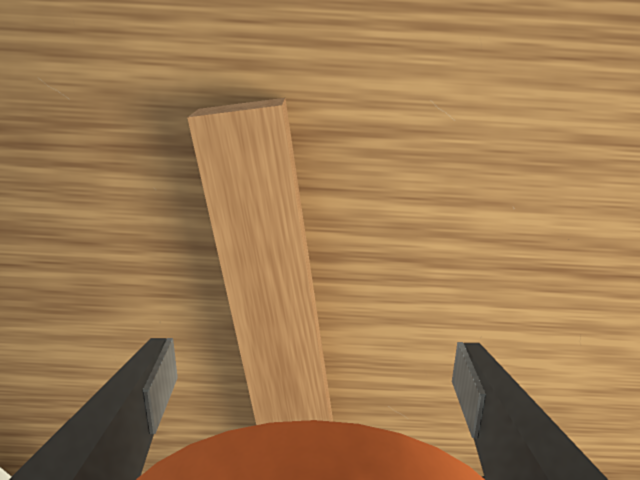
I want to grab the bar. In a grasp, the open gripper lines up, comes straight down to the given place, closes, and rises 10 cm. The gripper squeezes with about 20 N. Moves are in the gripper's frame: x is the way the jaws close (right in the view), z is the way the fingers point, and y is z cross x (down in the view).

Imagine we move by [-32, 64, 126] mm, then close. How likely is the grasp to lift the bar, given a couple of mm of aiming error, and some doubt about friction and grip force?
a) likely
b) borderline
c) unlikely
a
